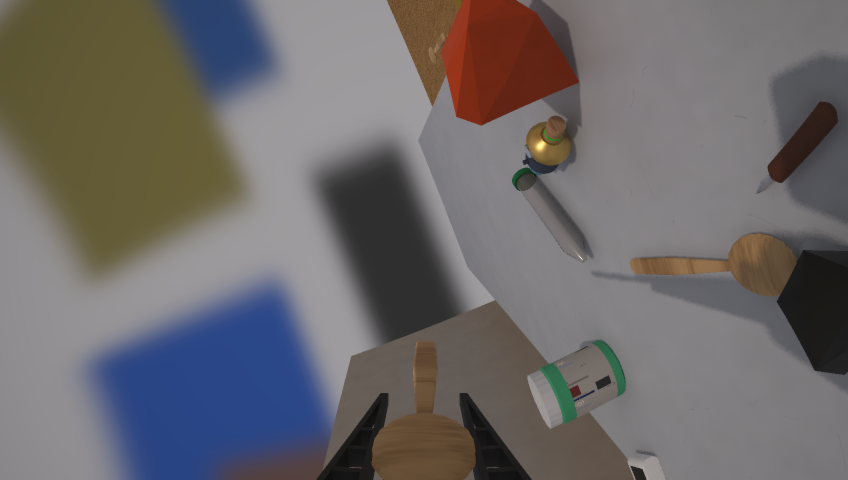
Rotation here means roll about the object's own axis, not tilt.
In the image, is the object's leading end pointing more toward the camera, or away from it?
away
